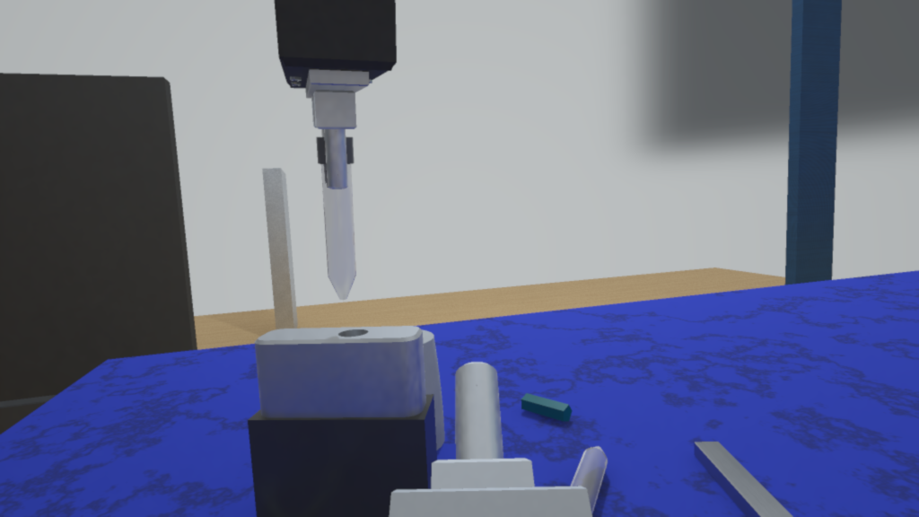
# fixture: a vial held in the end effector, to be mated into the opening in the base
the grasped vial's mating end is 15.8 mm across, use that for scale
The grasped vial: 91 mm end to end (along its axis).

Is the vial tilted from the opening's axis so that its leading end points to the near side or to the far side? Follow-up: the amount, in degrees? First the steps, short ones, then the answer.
If it were straight, the vial would be seen about 80° from end-on
It's seen about 70° from end-on
Its top leans 80 - 70 = 10° to the near side, so its leading end points to the far side
Answer: far side, 10°
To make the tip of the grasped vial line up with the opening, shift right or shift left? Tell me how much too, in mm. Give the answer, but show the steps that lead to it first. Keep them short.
Leading end at (343, 298), opening at (353, 332)
Gap along the axis ≈ 18.5 mm
Pushed straight in, it lands at (345, 330)
Its miss has a component of 7.4 px left
Scale that way ≈ 1.79 px/mm
Offset = 7.4 / 1.79 = 4.1 mm
Answer: right, 4.1 mm
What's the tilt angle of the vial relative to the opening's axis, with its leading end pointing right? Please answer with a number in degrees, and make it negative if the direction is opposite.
-1
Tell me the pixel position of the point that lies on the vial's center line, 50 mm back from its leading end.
(338, 213)
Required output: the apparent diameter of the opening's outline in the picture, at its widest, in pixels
30 px
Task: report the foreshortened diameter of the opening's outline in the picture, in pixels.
7 px
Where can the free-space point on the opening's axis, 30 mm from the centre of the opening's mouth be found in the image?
(349, 280)
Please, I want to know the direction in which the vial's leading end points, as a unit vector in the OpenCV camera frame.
[-0.01, 0.96, 0.26]
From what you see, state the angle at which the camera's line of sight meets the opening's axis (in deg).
76°
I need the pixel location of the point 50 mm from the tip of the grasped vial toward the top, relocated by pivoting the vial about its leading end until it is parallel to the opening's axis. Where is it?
(337, 212)
